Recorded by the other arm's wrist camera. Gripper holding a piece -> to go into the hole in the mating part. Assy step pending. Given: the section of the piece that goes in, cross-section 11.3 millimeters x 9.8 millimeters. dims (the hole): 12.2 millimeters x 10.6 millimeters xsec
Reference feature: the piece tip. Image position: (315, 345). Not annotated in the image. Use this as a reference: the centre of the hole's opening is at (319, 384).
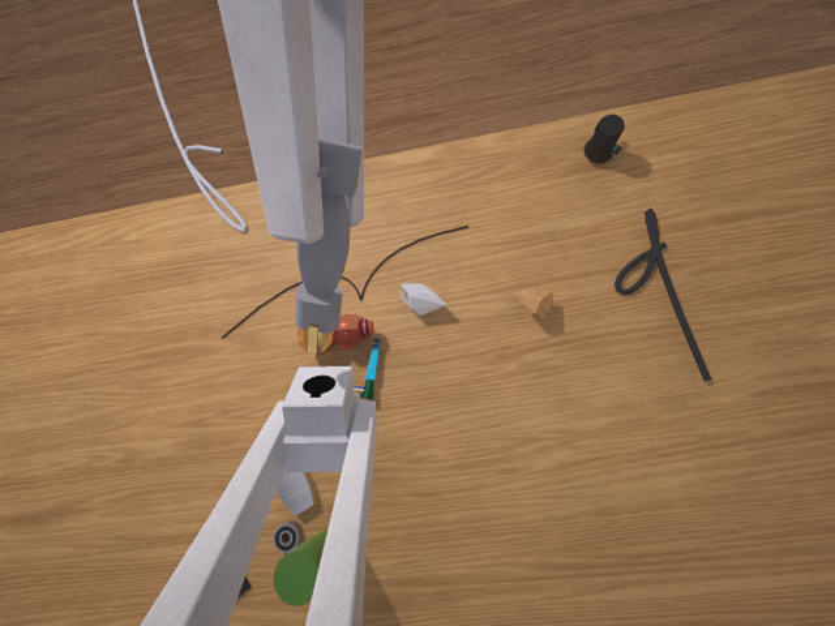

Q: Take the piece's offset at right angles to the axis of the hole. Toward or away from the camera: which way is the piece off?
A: Away from the camera
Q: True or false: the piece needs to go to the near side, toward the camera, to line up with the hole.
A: True
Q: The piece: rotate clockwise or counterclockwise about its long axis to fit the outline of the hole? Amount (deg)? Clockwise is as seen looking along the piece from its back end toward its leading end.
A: Counterclockwise, 1.4 degrees
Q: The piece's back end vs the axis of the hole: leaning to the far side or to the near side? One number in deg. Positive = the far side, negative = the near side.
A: -15.9
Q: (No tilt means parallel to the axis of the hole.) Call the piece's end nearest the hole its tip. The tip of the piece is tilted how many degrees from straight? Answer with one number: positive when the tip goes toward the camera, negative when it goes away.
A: -15.9°
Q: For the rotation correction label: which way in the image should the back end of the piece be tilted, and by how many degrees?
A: Left, 7.8°
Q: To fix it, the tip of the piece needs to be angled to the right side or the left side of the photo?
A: It needs to be angled to the right side.
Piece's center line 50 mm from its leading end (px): (326, 199)
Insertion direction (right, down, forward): [0.00, 0.90, 0.43]
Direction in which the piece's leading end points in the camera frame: [-0.21, 0.76, 0.61]
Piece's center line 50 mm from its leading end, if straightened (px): (295, 182)
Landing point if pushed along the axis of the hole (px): (319, 376)
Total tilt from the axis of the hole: 17.7 degrees
